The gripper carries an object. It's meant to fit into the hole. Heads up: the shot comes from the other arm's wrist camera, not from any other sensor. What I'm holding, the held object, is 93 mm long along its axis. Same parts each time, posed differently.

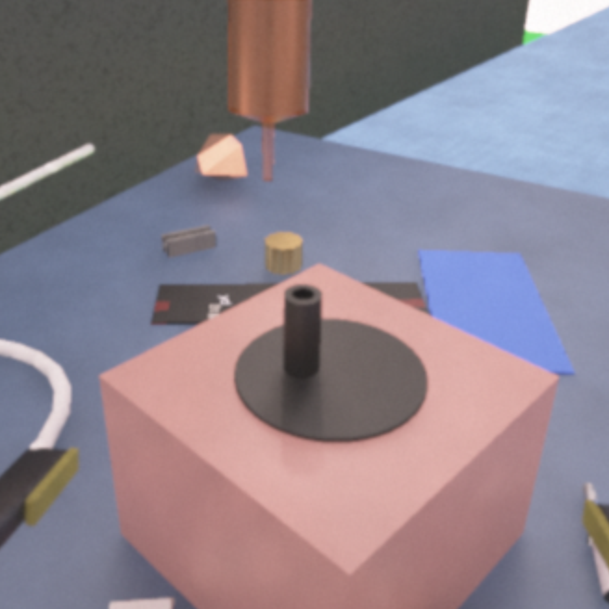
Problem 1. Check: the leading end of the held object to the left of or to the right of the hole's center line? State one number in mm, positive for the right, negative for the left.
-10
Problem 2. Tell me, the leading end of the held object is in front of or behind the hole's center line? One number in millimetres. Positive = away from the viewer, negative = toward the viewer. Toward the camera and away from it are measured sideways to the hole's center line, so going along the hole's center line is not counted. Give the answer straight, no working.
2
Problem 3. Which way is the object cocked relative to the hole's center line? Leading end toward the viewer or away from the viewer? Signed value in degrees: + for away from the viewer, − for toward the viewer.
-10
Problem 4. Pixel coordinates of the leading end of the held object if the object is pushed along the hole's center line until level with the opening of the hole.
[268, 290]

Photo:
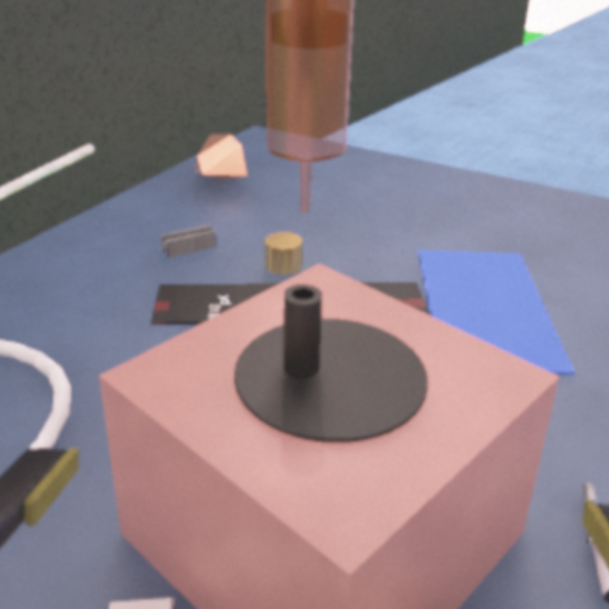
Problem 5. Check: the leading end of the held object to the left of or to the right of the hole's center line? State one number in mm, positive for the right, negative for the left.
0
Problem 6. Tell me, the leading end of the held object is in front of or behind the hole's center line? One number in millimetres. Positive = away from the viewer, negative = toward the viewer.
1
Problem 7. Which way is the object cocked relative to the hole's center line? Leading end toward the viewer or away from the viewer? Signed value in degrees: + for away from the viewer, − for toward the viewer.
0
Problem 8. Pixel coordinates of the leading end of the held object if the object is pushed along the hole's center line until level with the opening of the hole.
[303, 291]

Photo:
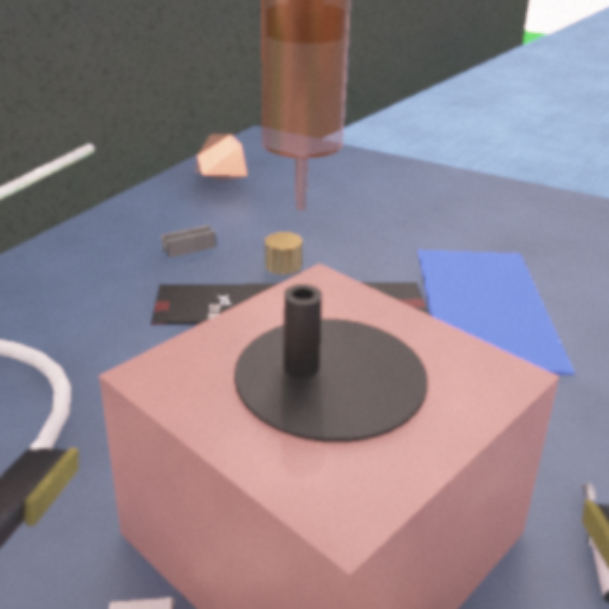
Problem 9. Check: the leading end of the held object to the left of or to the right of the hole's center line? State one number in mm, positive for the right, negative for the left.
-1
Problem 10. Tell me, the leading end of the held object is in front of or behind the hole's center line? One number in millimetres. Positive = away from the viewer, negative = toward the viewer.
-1
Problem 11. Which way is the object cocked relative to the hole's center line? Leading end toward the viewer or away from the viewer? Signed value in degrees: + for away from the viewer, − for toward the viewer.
0
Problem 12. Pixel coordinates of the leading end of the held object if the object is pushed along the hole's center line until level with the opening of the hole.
[298, 295]
